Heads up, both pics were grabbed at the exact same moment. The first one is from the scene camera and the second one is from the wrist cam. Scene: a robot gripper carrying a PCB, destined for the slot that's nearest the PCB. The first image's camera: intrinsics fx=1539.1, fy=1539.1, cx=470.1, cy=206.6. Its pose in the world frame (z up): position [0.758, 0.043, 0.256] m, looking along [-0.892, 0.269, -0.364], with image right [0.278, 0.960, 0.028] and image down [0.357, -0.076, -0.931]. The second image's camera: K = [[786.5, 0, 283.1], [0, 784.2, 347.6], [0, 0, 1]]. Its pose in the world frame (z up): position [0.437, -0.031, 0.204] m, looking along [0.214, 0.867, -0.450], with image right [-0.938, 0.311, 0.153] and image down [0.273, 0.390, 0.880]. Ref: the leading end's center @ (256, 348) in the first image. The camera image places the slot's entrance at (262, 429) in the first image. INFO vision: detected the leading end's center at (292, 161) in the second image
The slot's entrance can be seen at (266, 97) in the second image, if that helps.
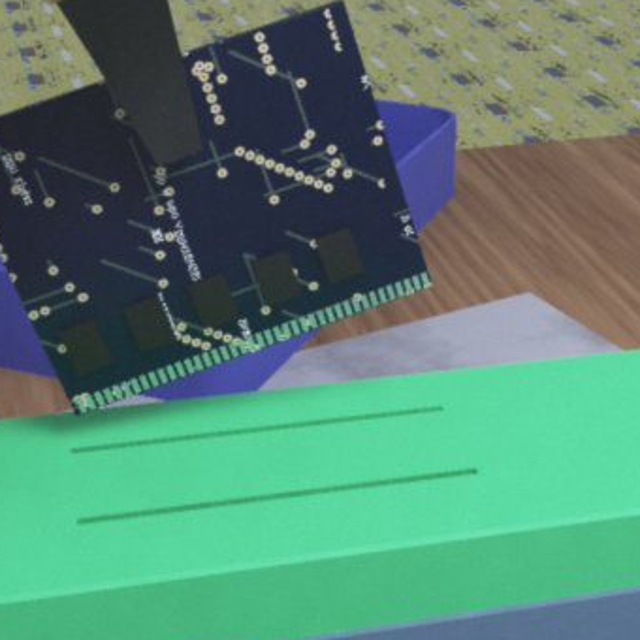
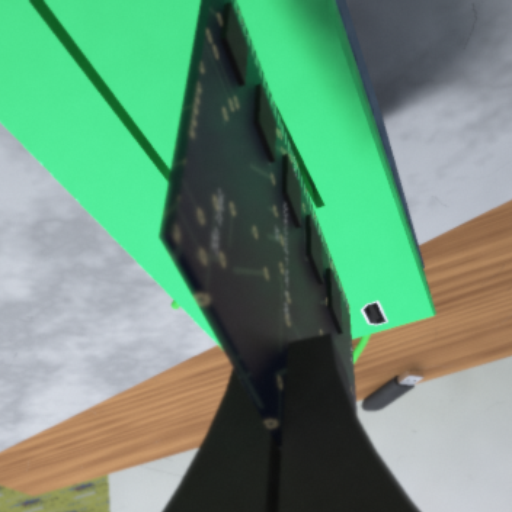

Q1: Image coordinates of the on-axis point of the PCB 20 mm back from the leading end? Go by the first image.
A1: (227, 273)

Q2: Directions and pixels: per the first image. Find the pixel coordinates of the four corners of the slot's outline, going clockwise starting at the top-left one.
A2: (76, 447), (436, 406), (438, 411), (77, 453)

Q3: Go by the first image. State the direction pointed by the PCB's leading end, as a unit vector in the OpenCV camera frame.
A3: [0.24, 0.84, 0.48]

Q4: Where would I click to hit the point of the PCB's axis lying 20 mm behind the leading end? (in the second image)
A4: (292, 227)

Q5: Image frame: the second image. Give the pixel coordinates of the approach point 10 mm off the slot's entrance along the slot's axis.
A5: (273, 135)

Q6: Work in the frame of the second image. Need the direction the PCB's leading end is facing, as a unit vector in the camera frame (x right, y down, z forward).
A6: [0.01, -0.74, 0.67]

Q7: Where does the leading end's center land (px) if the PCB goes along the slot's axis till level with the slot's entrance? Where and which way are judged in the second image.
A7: (278, 91)

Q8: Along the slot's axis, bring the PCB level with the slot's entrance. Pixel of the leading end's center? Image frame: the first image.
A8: (258, 423)

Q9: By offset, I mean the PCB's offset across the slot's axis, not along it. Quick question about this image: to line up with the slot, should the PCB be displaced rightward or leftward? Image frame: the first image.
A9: It should be displaced rightward.

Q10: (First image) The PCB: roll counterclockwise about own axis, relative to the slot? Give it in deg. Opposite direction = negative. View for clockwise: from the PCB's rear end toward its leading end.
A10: -1

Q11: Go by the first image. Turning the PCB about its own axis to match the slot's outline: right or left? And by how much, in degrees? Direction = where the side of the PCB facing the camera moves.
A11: 1° right

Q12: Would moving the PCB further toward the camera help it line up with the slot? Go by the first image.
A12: Yes

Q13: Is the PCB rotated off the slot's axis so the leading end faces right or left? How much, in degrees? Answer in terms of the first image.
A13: 17° right

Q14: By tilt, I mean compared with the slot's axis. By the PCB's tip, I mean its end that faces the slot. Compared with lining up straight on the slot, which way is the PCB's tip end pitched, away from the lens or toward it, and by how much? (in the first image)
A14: Away from the lens, 6°

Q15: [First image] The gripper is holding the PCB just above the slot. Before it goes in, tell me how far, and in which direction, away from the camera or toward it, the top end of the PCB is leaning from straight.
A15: 6 degrees, toward the camera
